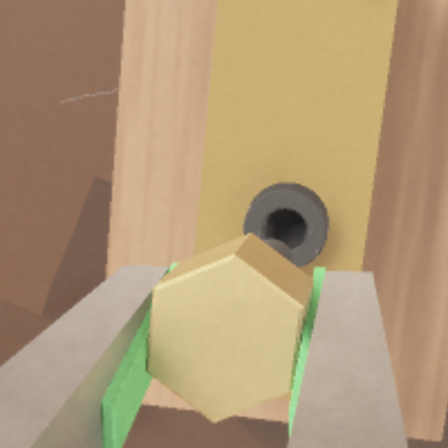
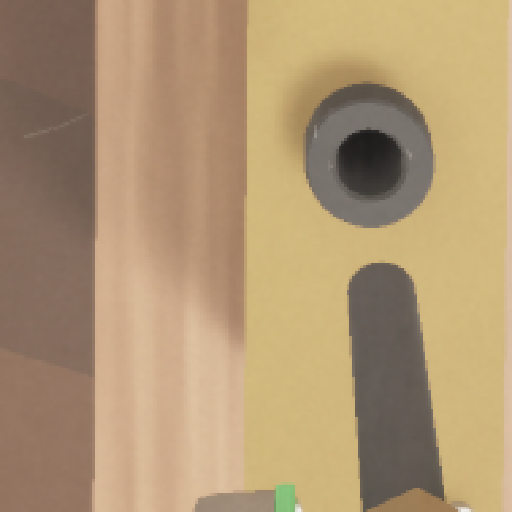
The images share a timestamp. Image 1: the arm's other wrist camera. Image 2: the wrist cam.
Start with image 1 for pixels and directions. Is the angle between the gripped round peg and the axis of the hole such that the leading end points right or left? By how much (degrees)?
3 deg right
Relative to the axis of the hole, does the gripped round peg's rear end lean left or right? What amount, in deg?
3 deg left
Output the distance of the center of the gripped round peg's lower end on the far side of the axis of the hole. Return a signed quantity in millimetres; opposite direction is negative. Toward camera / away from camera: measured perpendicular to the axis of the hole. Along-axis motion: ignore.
-2.6
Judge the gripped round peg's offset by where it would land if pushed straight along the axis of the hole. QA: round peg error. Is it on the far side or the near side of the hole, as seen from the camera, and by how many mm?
Near side, 2.6 mm
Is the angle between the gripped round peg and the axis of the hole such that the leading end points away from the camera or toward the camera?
away
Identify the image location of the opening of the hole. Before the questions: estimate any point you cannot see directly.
(285, 230)
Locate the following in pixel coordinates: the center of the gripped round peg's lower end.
(271, 259)
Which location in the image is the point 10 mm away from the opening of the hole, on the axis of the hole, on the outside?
(280, 247)
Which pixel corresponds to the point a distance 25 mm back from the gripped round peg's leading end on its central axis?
(252, 291)
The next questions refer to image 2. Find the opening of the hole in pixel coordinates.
(369, 164)
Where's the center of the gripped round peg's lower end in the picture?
(381, 292)
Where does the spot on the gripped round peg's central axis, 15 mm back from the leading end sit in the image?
(392, 401)
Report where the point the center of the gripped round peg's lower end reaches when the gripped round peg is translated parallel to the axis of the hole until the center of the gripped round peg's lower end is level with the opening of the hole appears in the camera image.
(371, 186)
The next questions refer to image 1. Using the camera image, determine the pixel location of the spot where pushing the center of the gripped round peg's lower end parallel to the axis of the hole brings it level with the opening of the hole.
(285, 216)
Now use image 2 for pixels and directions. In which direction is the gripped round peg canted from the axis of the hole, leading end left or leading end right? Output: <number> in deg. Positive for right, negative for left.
0
